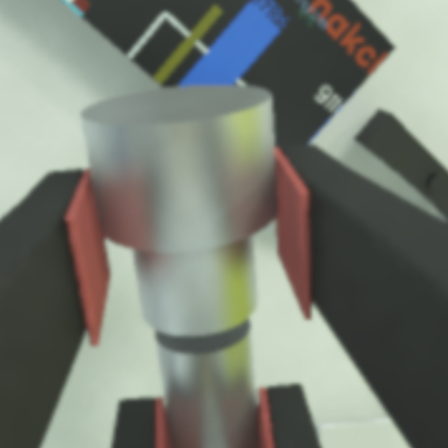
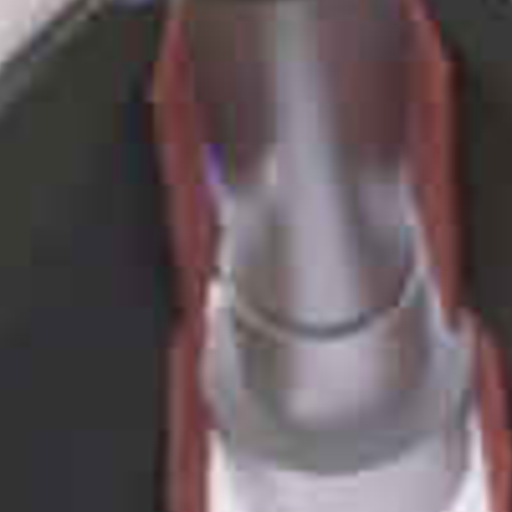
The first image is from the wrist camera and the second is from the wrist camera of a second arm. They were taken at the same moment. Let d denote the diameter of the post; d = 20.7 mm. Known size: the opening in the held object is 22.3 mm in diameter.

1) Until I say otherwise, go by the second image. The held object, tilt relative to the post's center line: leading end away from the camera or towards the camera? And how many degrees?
0°

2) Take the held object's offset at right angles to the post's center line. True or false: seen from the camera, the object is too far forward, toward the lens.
False

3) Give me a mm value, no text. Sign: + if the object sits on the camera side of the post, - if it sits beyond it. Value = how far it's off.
-2.7

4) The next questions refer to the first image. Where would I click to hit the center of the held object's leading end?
[200, 305]

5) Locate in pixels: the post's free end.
[202, 327]

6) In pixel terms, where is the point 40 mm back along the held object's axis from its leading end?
[178, 123]

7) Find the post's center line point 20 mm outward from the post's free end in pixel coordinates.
[193, 241]

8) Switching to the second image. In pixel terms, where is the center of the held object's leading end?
[323, 250]

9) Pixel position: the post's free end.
[321, 249]

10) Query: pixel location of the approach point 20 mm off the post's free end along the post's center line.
[333, 346]

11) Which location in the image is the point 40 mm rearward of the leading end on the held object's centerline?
[345, 424]

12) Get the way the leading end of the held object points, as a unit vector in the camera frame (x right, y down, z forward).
[-0.06, -0.70, -0.71]

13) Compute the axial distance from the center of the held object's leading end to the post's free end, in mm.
3.8 mm

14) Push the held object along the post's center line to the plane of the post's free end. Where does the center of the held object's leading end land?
[320, 230]

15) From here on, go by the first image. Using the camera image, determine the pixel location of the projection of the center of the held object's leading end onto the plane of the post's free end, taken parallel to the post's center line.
[201, 320]
